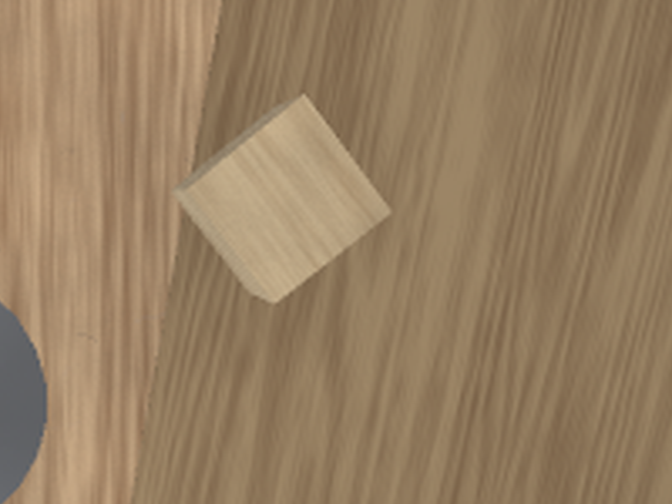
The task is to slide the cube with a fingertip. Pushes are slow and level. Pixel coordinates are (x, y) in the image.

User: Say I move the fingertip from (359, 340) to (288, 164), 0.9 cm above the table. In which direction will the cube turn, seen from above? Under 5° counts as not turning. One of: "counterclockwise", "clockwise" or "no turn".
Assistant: counterclockwise
